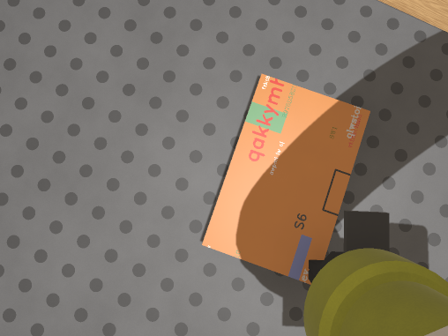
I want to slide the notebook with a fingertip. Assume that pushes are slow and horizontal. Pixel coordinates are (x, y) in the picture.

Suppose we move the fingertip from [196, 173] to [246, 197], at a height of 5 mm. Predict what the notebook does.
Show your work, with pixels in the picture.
In the picture, it goes mostly right.
The center of mass is at [286, 176].
The push's line passes below the center of mass.
Pushing right, below the center of mass, turns it counterclockwise.
Answer: It slides, and turns counterclockwise by about 15° (seen from above).
